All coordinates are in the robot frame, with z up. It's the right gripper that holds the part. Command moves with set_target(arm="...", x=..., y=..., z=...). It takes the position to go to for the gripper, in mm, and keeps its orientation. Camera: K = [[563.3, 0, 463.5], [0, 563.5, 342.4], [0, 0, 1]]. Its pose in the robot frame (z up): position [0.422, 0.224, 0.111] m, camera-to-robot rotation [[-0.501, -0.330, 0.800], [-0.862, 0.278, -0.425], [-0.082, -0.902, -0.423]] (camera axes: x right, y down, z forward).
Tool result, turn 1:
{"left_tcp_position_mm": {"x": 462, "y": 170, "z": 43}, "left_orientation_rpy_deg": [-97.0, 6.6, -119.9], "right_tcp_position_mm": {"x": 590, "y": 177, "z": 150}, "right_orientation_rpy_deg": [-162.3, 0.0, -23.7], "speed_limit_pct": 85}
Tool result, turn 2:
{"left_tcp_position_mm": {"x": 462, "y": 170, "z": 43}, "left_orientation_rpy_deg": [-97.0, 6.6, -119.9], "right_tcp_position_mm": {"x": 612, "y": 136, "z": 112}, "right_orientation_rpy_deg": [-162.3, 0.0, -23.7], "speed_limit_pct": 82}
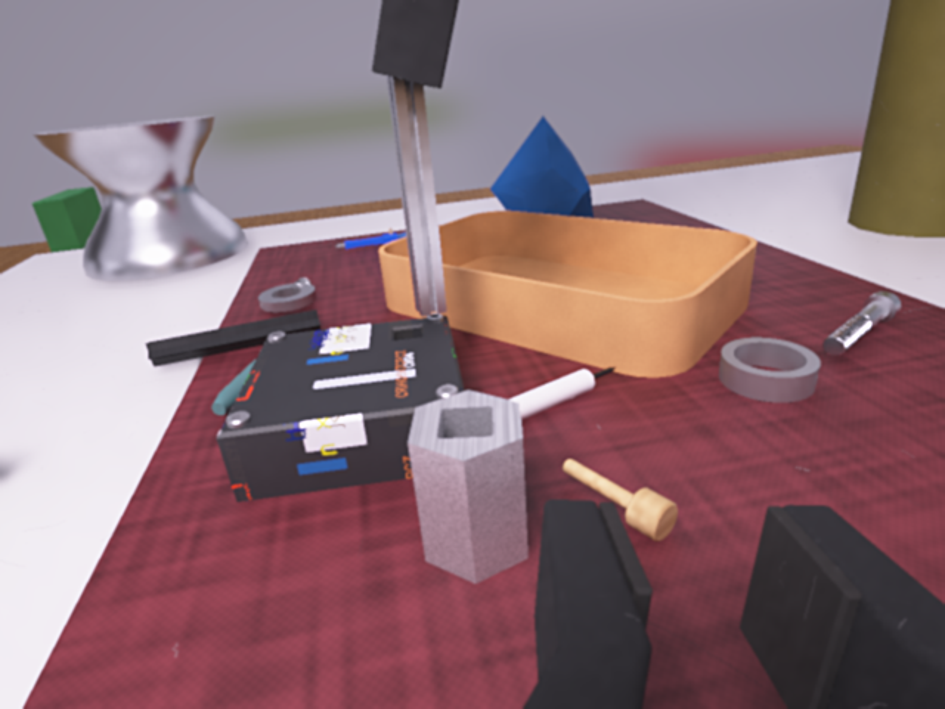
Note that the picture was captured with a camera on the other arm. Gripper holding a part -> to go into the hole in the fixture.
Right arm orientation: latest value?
[-162.3, 0.0, -23.7]
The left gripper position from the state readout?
{"x": 462, "y": 170, "z": 43}
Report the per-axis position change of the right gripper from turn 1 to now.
{"x": 22, "y": -41, "z": -38}
